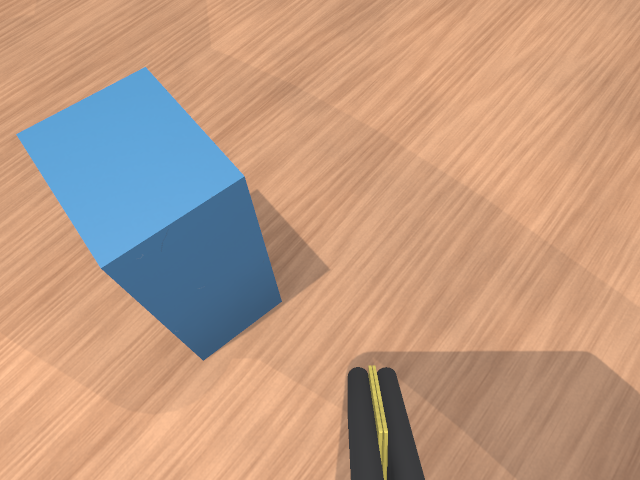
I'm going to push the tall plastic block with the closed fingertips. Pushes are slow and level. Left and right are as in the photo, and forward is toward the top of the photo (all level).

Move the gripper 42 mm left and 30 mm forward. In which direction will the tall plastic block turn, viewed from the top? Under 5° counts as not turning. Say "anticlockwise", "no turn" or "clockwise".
no turn

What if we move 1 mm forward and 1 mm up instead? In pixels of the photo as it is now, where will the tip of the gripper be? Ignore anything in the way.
(371, 390)
